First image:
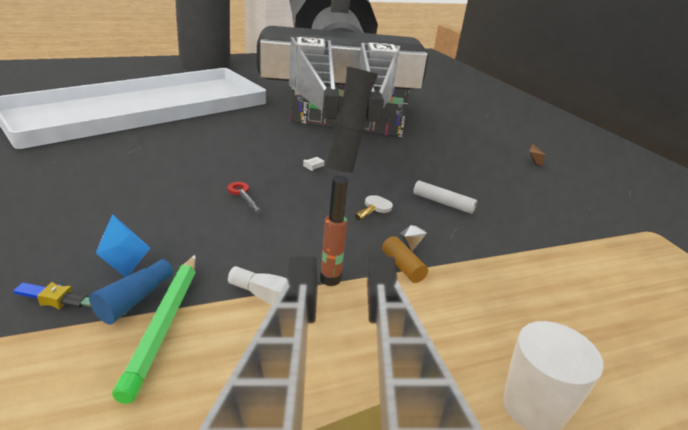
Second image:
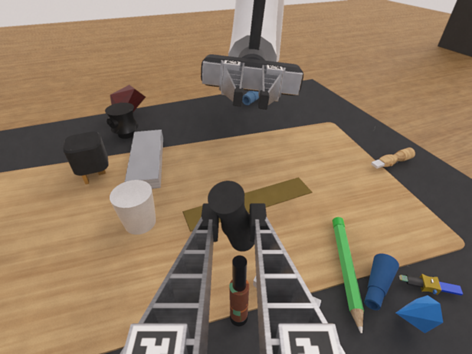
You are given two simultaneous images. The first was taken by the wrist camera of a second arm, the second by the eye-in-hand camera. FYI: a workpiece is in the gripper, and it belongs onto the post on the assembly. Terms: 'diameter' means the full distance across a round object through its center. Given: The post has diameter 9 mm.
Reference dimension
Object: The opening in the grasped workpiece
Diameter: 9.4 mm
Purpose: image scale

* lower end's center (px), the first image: (339, 168)
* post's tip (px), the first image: (340, 179)
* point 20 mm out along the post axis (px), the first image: (343, 146)
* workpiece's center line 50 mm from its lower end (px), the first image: (361, 74)
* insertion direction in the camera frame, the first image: [-0.09, 0.85, 0.53]
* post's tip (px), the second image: (239, 261)
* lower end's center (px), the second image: (242, 239)
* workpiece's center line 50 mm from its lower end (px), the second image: (226, 198)
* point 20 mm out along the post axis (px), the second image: (239, 240)
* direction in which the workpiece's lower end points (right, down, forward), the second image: [0.16, 0.54, 0.83]
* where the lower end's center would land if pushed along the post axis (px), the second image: (242, 250)
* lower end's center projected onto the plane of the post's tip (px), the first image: (337, 186)

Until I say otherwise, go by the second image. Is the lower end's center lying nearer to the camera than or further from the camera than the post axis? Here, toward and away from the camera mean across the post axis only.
further

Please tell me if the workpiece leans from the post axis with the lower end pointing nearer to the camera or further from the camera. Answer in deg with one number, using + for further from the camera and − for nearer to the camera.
17

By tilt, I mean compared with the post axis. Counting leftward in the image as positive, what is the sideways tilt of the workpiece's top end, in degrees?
9°

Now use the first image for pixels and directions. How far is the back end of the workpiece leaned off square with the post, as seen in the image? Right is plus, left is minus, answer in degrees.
8°

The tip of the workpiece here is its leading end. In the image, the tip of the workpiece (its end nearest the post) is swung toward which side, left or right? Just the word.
left
